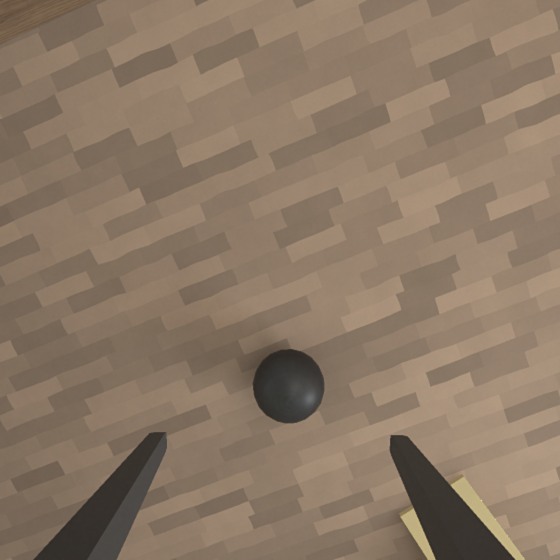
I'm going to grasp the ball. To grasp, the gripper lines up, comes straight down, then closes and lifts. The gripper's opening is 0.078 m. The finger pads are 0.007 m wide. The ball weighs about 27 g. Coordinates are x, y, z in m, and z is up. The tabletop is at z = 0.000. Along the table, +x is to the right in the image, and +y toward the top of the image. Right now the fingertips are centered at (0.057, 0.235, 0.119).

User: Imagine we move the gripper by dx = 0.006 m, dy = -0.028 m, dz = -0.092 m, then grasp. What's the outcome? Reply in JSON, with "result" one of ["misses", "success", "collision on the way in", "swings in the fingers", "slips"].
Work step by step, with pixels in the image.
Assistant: Open fingertips: (225, 392) and (352, 394)
Their height above the table: 0.027 m
Way in: clear.
The fingers overlap it by 0.017 m from their tips.
Width at the pads: 0.042 m
Once gripped, the pads press on it about 10° from head-on.
Weight: about 27 g
Center of mass: (288, 385), 0.003 m horizontally from the middle of where it's gripped
The pads can hold that.
Answer: {"result": "success"}

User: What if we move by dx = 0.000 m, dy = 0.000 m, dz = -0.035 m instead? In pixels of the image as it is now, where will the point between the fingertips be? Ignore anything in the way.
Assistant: (278, 393)

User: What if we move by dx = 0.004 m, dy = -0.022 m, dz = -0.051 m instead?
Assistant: (287, 420)

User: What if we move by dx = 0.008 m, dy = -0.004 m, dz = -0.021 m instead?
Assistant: (297, 419)

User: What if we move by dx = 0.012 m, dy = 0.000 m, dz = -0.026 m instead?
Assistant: (306, 404)

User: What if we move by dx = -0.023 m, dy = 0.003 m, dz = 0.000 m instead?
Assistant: (211, 433)

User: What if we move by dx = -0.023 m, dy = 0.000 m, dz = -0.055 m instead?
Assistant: (233, 375)

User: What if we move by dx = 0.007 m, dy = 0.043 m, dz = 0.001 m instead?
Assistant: (298, 323)

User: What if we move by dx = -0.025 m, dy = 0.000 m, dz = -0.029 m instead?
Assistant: (221, 400)
